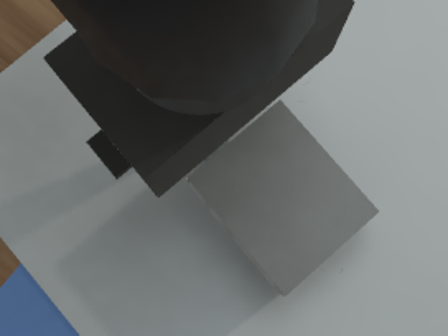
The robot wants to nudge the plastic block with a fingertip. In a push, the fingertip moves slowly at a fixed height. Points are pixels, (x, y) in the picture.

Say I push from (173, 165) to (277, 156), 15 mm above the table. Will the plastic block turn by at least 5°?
Yes.

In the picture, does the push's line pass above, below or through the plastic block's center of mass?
Above it

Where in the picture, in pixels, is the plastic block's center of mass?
(279, 199)

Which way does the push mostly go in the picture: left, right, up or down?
right
